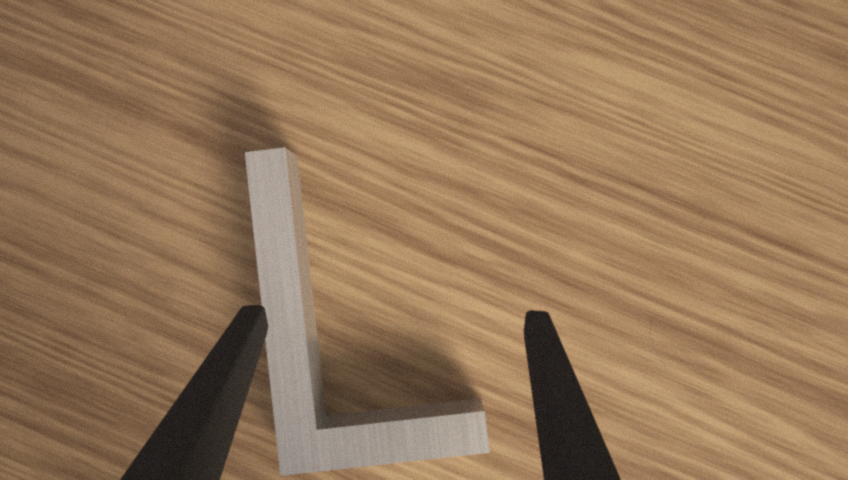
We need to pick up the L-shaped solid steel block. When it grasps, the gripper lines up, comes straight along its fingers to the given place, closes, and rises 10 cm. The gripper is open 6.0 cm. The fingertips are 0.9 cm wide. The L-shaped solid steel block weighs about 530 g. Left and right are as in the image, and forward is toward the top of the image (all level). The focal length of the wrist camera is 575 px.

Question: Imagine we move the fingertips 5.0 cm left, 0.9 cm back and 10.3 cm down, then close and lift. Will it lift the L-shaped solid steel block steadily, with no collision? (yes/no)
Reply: yes

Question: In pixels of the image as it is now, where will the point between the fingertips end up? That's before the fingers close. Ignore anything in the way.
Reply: (293, 313)

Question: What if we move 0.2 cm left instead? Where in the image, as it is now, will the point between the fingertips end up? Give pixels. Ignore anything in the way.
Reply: (386, 319)

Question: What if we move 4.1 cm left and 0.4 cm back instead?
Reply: (220, 336)

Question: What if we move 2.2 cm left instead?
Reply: (299, 319)

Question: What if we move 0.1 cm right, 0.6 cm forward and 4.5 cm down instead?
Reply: (410, 285)
